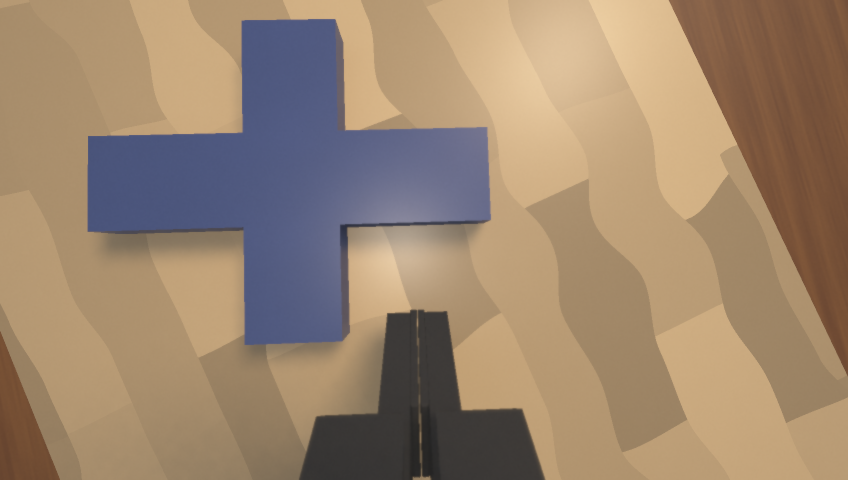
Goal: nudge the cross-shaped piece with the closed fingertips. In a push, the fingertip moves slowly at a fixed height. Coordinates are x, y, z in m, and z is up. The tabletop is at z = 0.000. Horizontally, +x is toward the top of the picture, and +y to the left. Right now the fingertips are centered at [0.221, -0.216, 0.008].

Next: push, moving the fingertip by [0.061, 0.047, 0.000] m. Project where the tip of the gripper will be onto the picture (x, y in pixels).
[259, 133]

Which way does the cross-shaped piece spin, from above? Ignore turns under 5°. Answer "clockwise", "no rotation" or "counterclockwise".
no rotation

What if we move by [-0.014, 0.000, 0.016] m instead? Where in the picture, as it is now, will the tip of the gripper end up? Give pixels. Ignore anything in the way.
[418, 415]

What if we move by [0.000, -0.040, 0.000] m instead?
[553, 341]
